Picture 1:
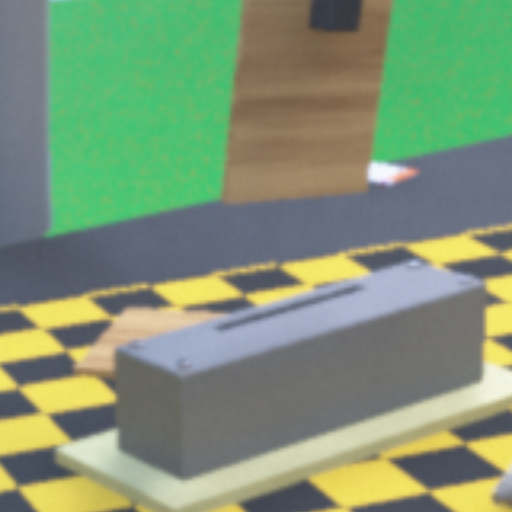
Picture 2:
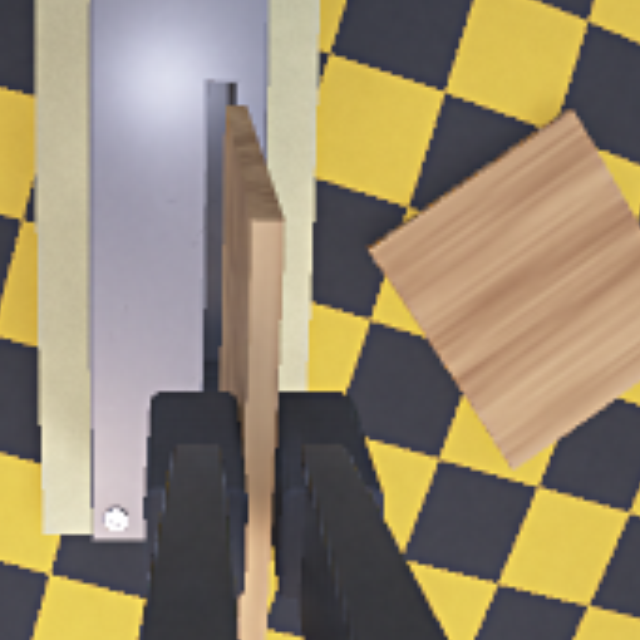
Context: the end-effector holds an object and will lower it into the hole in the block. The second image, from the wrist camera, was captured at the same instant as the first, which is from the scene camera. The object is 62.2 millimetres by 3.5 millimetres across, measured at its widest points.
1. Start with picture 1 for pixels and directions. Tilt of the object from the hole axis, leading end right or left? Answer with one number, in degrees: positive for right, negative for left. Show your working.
Leading end at [295, 197]
50 mm back along its center line: [313, 45]
If it were straight, that would be at [296, 47]
The difference has a component of 17.8 px right
At about 3.14 px/mm, that's 17.8 / 3.14 = 5.7 mm
Its rear end leans asin(5.7 / 50) = 7° that way, so its leading end points left
Answer: -7

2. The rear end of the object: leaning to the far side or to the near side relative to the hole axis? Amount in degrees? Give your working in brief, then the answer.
If it were straight, the object would be seen about 74° from end-on
It's seen about 79° from end-on
Its rear end leans 79 - 74 = 5° to the far side, so its leading end points to the near side
Answer: 5° to the far side

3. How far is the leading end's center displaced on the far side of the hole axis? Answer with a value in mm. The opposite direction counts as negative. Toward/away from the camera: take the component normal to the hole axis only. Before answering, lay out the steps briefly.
Leading end at [295, 197], hole at [290, 306]
Gap along the axis ≈ 38.0 mm
Pushed straight in, it lands at [294, 304]
Its miss has a component of 1.9 px to the far side
Scale that way ≈ 0.94 px/mm
Offset = 1.9 / 0.94 = 2.0 mm
Answer: 2.0
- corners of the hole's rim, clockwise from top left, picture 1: [211, 326], [355, 284], [366, 288], [222, 330]
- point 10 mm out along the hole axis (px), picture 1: [290, 278]
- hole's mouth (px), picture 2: [218, 240]
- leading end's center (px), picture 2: [232, 287]
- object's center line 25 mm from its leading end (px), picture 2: [239, 341]
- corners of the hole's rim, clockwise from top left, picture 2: [208, 82], [235, 83], [228, 392], [202, 392]
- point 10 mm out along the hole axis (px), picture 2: [221, 248]
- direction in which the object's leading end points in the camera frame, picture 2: [0.00, -0.43, 0.90]
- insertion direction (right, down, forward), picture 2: [-0.02, -0.30, 0.95]
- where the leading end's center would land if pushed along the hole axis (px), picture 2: [221, 252]

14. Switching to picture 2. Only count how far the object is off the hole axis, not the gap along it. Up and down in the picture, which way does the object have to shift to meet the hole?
Up

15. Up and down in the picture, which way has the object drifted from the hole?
Down
